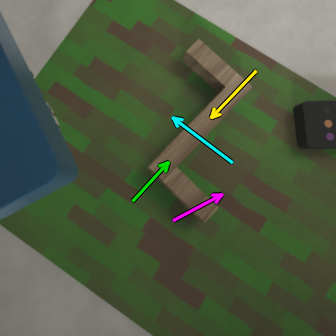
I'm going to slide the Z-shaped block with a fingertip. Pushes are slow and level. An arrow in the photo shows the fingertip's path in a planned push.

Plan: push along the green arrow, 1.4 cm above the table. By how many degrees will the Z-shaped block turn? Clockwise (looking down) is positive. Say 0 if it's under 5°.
0
